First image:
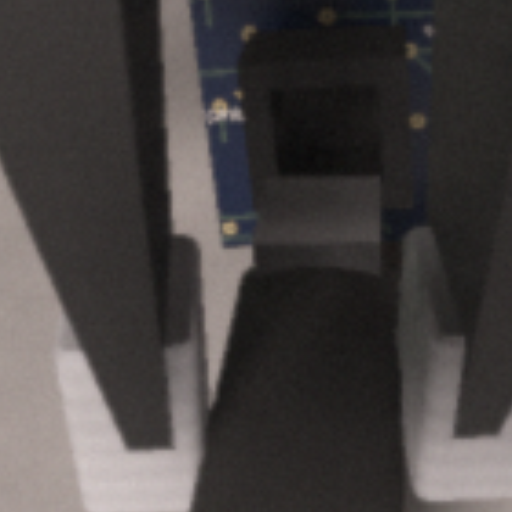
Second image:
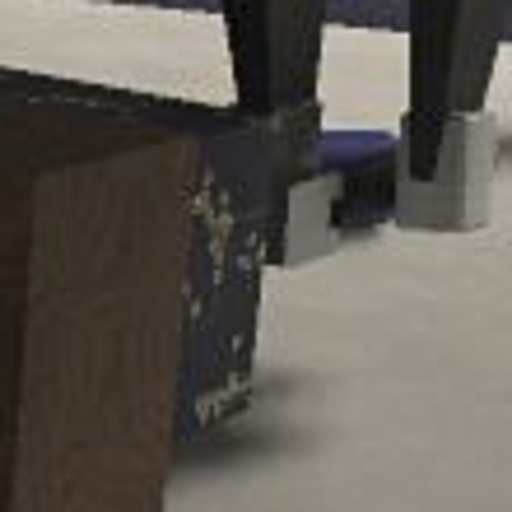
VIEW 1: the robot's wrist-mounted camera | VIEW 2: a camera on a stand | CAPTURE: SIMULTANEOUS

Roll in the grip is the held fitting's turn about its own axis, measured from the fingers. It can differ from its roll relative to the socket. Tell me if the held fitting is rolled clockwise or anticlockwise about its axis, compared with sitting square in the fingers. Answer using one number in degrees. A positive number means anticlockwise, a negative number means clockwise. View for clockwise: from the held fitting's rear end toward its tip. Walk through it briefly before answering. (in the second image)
Across its tip, its midline runs from (248, 261) to (253, 181)
Square in the fingers, that would run from (250, 261) to (252, 181)
So it's rolled about 3° anticlockwise
Final answer: 3
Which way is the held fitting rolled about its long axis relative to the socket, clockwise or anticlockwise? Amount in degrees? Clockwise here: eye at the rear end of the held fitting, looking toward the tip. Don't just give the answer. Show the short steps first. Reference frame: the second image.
Across its tip, its midline runs from (248, 261) to (253, 181)
Matched to the socket, that would run from (247, 261) to (254, 182)
So it's rolled about 2° clockwise
Final answer: Clockwise, 2°
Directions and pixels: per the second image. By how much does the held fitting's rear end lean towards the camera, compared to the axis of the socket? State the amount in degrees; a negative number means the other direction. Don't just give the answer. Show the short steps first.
Tip at (251, 221)
30 mm back along its center line: (352, 190)
If it were straight, that would be at (352, 190)
The difference has a component of 0.0 px nearer to the camera
At about 6.28 px/mm, that's 0.0 / 6.28 = 0.0 mm
Its rear end leans asin(0.0 / 30) = 0° that way
Final answer: 0
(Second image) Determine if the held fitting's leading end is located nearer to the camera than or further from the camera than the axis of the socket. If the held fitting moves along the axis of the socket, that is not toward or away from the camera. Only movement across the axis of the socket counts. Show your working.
The second image: tip at (251, 221), socket at (203, 205)
The first image: tip at (325, 224), socket at (327, 137)
Let g be the gap along the axis, d the offset away from the second image's camera, and s the offset downward in the second image
s ≈ 3.8 mm
In the second image it looks 5.4 mm out along the axis: 0.51 g - 0.86 d + 0.01 s = 5.4
In the first image it looks 0.9 mm across the axis (right is positive): 0.97 d - 0.26 s = 0.9
Solving: g = 13.8 mm, d = 1.9 mm
Final answer: Further
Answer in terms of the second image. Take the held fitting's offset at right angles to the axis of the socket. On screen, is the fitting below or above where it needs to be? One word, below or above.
below
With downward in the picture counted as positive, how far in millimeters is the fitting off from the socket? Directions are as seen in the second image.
+3.8 mm
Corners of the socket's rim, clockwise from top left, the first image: (268, 90), (379, 85), (383, 183), (279, 187)
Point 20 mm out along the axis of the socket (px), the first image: (318, 214)
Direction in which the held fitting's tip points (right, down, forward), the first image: [0.07, -0.67, 0.74]
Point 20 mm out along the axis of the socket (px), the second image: (277, 184)
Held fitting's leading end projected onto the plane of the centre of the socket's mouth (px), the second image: (200, 237)
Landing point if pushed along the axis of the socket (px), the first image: (331, 171)
